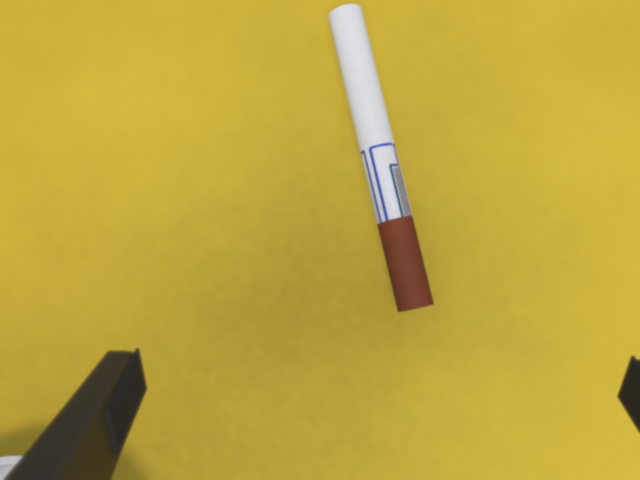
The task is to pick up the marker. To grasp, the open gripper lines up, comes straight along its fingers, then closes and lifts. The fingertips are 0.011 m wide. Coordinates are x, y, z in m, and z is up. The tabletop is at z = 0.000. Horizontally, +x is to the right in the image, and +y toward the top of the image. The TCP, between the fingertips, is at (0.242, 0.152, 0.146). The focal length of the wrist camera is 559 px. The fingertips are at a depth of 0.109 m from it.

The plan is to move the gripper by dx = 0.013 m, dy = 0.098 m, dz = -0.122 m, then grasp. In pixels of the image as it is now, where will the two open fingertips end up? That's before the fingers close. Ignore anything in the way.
(276, 101) and (493, 103)

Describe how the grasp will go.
The fingers miss it, and close on air.

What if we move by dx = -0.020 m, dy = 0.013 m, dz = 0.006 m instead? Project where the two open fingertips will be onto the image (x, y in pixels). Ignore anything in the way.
(25, 303) and (525, 310)
